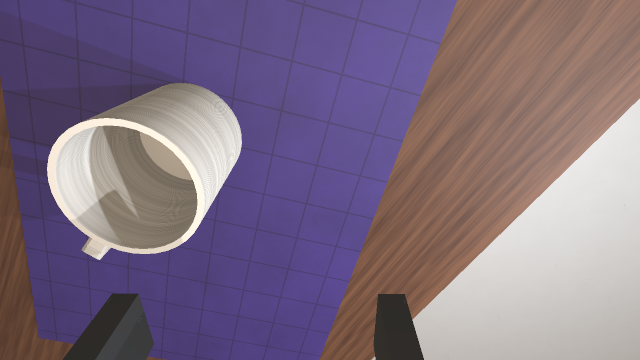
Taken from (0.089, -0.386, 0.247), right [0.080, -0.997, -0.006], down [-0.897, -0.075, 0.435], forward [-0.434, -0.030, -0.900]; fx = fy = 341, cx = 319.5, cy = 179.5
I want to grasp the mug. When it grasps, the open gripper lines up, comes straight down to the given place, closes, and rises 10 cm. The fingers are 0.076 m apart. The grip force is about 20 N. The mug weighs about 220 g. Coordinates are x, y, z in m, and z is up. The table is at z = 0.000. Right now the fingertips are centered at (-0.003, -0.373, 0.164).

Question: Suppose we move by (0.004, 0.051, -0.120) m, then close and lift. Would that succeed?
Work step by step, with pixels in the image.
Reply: Open fingertips: (153, 158) and (271, 158)
Their height above the table: 0.044 m
Way in: clear.
The fingers overlap it by 0.048 m from their tips.
Width at the pads: 0.005 m
Once gripped, the pads press on it about 10° from head-on.
Weight: about 220 g
Center of mass: (164, 161), 0.041 m horizontally from the middle of where it's gripped
The pads can hold that.
Answer: Yes

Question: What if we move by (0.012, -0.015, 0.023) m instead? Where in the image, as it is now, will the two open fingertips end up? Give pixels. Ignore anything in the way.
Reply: (160, 354) and (450, 355)

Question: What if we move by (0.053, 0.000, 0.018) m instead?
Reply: (78, 207) and (422, 207)

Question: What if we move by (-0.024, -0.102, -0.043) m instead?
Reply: (406, 293) and (562, 294)
